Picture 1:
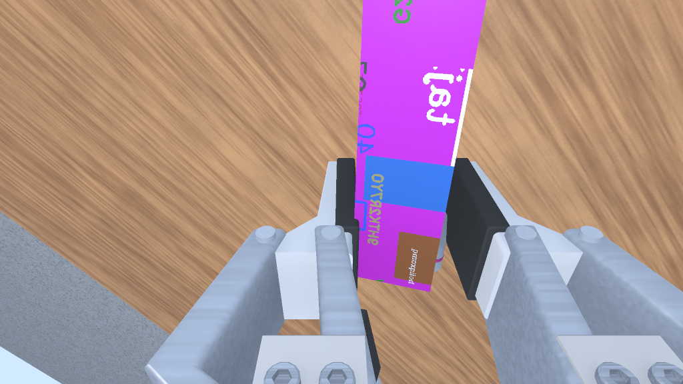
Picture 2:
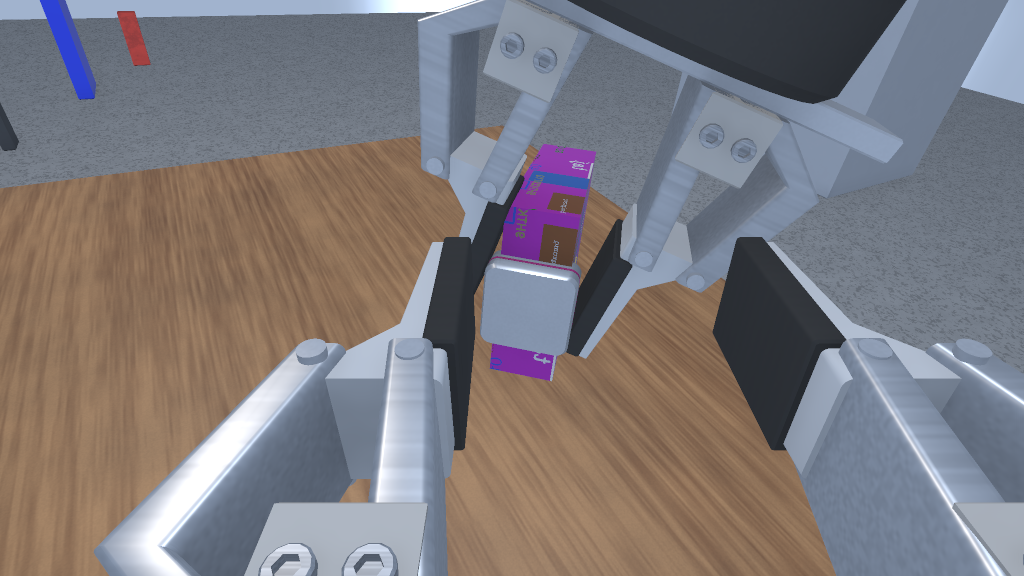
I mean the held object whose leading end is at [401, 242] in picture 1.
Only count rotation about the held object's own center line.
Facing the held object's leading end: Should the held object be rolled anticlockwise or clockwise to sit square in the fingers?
clockwise
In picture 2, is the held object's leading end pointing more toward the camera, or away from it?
toward
